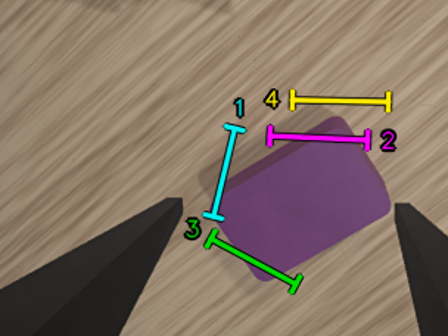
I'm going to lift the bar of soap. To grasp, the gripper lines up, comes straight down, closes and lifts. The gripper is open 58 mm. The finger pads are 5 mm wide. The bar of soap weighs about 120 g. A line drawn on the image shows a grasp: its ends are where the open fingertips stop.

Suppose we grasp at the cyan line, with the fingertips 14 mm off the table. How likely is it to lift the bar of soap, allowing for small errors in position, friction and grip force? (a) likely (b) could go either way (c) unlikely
c
